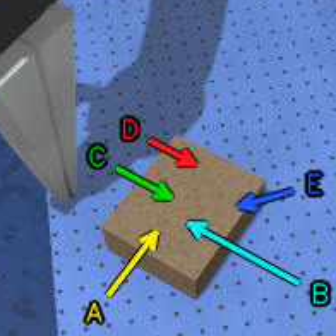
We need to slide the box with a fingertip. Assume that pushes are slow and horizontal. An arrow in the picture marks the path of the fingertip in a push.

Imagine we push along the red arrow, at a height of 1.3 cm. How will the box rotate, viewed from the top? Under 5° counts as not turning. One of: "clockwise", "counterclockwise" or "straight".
clockwise
